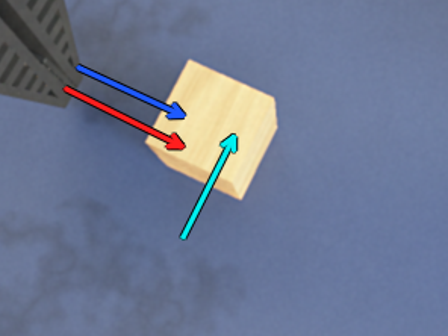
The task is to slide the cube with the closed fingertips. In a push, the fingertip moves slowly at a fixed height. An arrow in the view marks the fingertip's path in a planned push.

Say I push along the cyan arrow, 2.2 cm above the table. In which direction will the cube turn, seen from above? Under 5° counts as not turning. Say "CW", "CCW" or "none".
CCW
